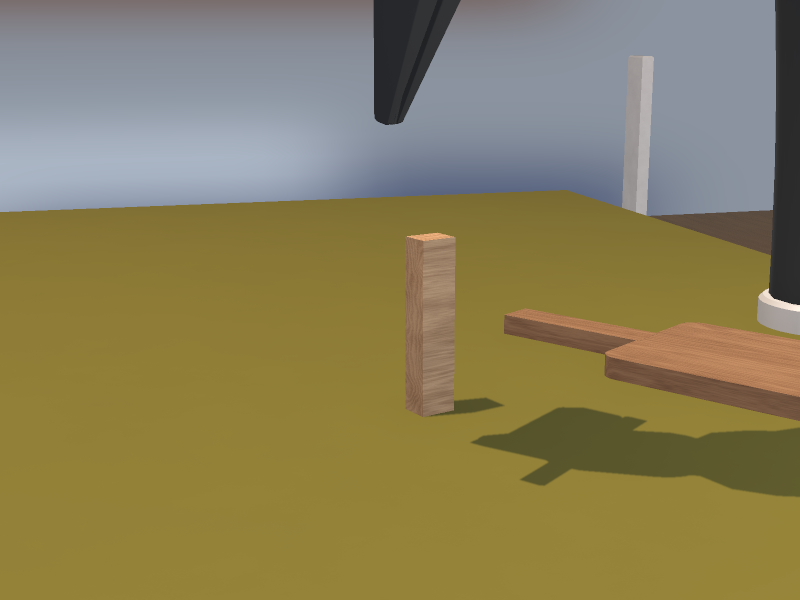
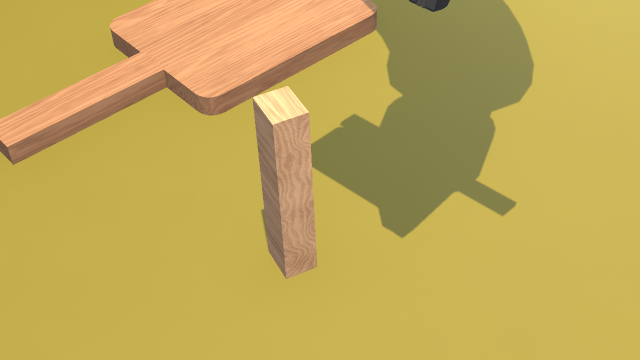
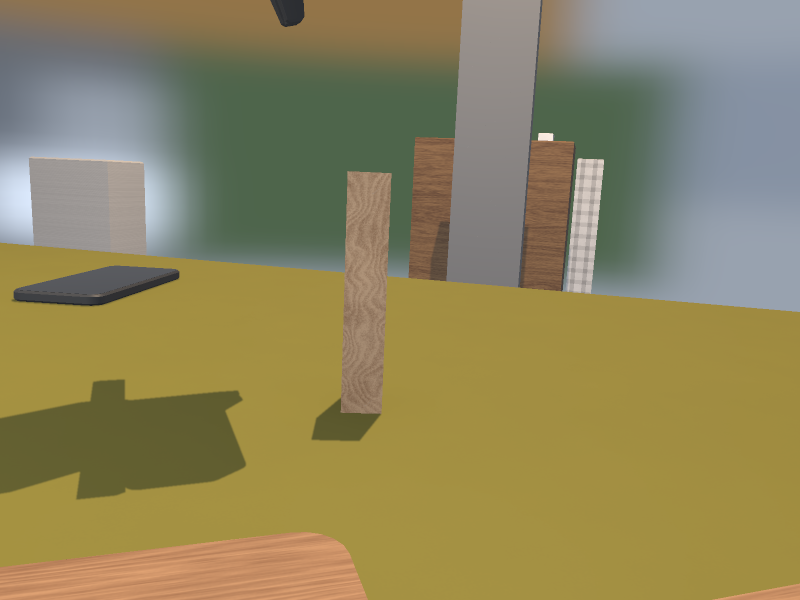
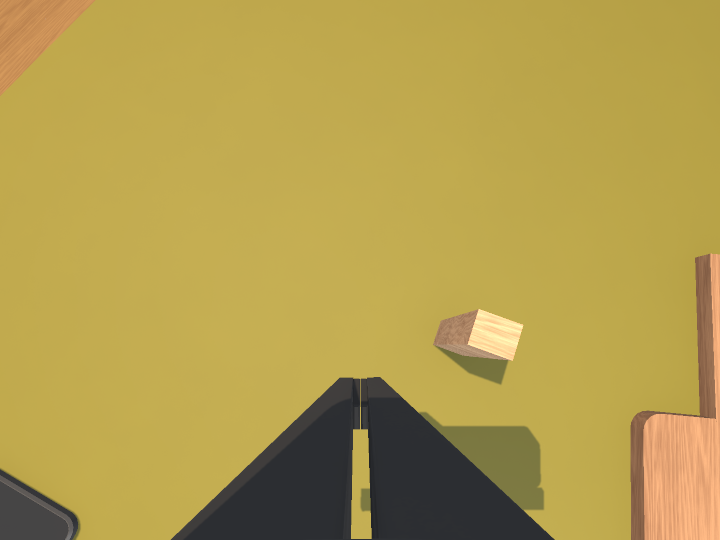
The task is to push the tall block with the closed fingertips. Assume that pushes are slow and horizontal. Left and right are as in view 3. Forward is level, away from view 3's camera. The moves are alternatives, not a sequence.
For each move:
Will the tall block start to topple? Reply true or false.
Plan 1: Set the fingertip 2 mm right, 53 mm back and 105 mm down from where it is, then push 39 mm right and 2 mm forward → true
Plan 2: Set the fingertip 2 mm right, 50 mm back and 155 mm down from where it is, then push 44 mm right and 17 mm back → false
